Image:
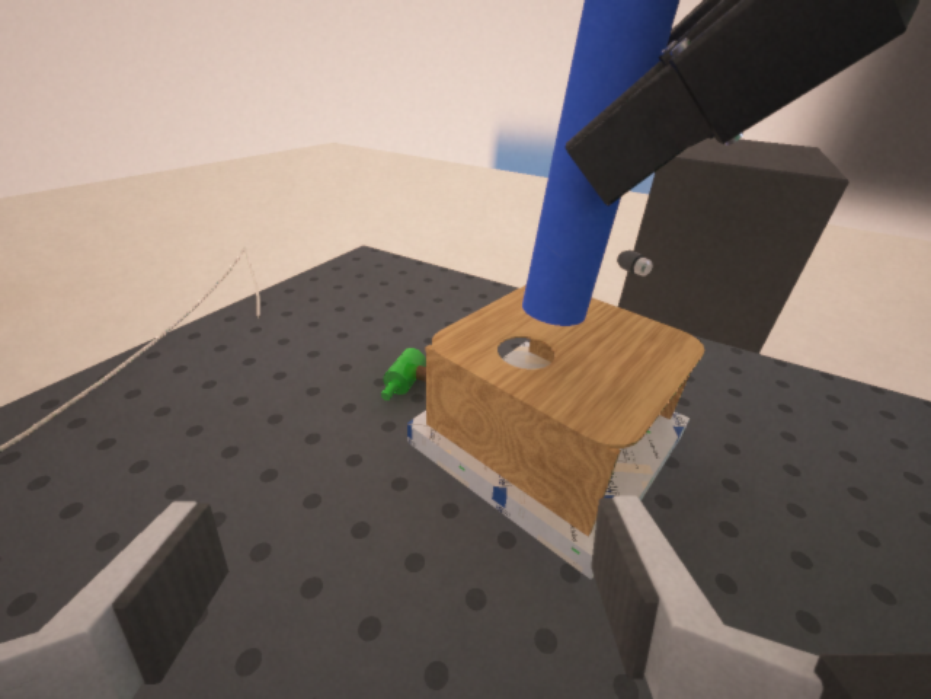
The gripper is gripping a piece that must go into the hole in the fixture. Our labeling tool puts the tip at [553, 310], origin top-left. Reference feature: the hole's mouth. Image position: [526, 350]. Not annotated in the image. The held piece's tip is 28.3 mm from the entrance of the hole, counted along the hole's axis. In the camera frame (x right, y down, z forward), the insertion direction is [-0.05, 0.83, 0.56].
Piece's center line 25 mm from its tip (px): [567, 256]
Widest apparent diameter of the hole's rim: 58 px
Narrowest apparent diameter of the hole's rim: 32 px
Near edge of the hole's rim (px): [522, 366]
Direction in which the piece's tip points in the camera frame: [-0.11, 0.84, 0.54]
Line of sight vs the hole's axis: 56.6 deg
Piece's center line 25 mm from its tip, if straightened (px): [563, 256]
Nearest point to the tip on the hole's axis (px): [534, 299]
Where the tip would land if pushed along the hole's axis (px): [544, 361]

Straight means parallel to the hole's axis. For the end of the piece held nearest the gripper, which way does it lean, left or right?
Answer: right

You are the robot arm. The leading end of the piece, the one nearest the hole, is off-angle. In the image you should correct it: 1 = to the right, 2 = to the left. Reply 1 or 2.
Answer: 1

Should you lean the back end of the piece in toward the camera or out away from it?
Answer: toward

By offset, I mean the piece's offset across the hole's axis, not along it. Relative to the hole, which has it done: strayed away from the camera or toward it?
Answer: toward

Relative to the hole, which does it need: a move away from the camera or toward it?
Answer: away
